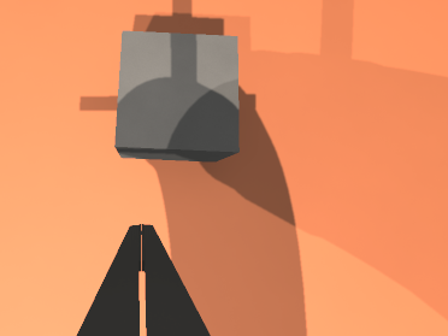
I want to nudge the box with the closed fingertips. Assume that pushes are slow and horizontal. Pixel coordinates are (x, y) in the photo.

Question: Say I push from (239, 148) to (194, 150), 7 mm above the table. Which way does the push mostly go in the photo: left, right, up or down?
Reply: left

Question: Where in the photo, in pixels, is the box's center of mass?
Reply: (173, 103)

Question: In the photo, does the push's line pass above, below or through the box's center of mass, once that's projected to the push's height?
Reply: Below it

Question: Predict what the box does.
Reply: It slides, and turns clockwise by about 20° (seen from above).
